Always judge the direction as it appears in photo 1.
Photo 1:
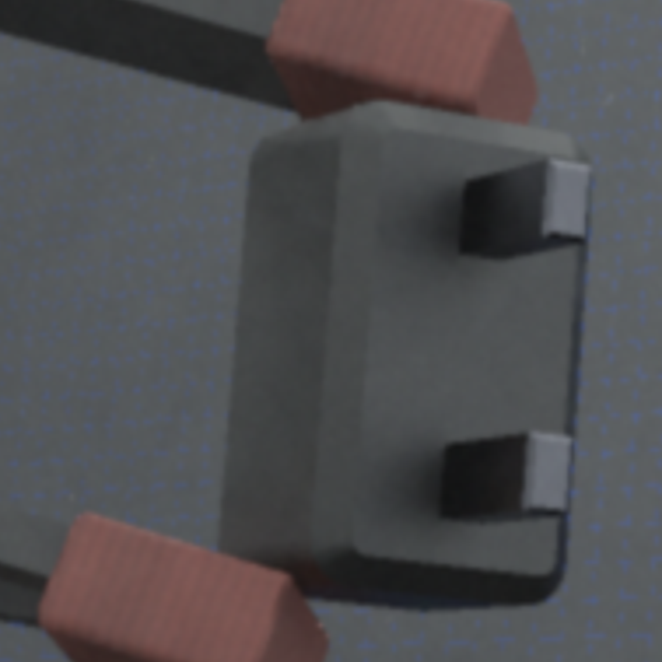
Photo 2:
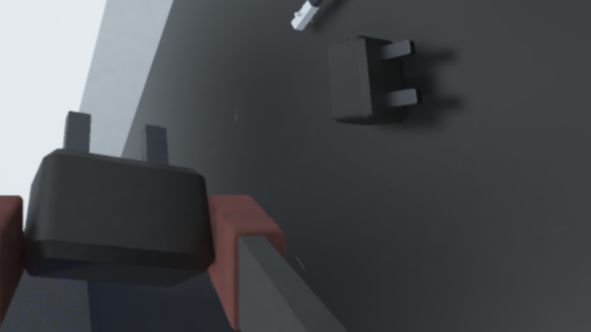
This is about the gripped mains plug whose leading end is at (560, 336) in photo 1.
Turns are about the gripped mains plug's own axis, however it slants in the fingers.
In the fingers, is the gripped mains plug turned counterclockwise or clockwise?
Counterclockwise
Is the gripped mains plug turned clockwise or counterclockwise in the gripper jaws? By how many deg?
18° counterclockwise
